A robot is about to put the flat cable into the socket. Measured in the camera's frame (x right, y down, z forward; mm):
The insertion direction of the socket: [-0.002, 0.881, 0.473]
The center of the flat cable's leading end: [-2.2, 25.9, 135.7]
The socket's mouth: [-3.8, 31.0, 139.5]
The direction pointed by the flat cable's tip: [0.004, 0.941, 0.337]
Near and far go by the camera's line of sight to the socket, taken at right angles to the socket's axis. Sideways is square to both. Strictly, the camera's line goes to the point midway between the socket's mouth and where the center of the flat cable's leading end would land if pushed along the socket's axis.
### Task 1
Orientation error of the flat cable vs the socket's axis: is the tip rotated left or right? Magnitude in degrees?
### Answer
0 deg
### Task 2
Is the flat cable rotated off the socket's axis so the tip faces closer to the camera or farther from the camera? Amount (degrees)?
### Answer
9 deg closer
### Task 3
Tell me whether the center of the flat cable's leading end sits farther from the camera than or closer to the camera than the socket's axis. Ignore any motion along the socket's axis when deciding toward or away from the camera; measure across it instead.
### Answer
Closer
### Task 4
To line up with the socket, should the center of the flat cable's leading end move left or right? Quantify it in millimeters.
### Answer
1.6 mm left
